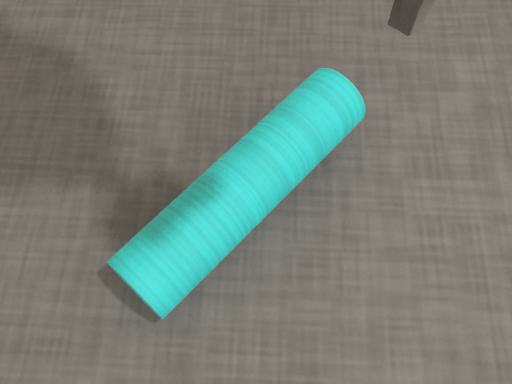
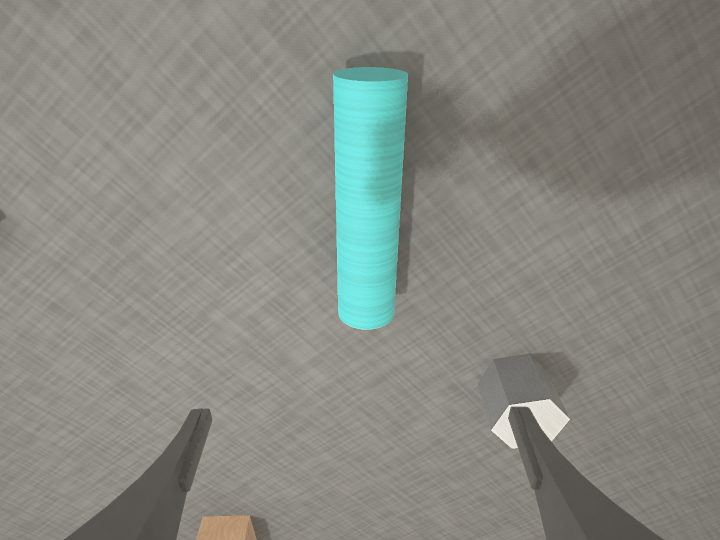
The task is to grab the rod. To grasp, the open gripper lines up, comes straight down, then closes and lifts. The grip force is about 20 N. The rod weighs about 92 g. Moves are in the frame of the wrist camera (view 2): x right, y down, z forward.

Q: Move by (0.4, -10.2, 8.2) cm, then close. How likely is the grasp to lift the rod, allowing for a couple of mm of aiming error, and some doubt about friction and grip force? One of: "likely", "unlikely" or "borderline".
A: borderline
